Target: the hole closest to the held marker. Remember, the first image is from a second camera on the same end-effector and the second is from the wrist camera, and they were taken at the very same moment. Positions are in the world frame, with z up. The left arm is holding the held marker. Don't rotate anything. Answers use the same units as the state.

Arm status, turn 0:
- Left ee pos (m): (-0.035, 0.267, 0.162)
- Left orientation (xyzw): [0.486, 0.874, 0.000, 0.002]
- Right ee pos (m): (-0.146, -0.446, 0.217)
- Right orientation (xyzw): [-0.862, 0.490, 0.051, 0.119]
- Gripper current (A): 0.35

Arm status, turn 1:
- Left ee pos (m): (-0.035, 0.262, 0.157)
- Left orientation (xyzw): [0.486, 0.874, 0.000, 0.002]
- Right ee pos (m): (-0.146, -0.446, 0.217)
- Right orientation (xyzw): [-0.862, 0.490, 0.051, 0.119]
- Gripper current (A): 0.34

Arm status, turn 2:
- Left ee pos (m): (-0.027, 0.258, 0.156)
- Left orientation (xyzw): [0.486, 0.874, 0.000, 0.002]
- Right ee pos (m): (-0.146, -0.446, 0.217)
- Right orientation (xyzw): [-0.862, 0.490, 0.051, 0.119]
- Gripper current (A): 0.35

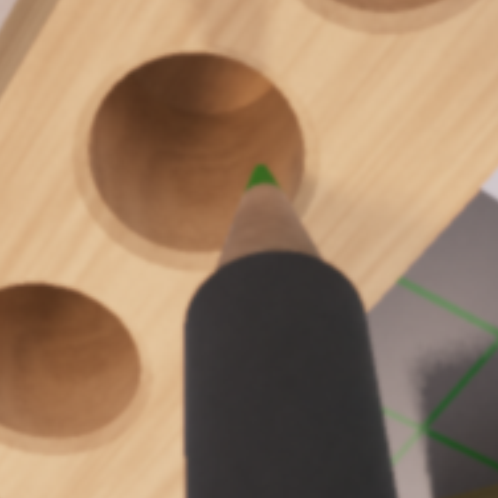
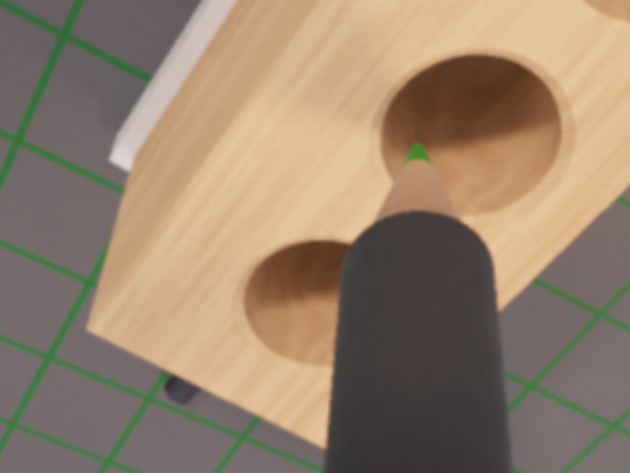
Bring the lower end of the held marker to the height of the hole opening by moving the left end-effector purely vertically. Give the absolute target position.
(-0.027, 0.258, 0.155)
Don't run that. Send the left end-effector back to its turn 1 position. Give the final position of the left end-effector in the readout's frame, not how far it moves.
(-0.035, 0.262, 0.157)
